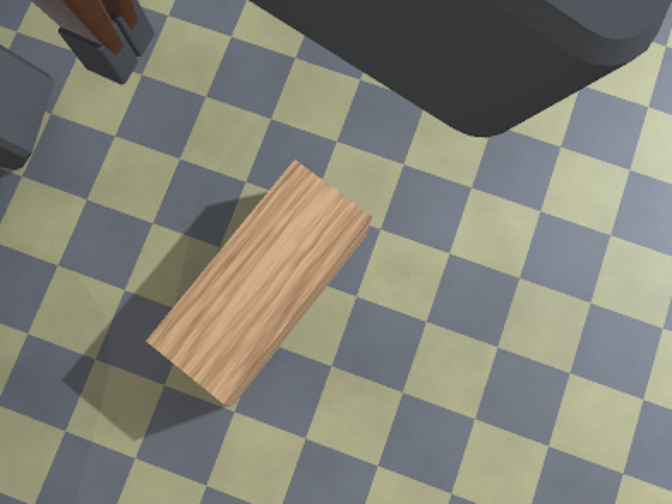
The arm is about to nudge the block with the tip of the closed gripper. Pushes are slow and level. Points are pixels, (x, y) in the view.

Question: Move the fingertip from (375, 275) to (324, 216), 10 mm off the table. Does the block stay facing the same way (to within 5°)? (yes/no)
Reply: no
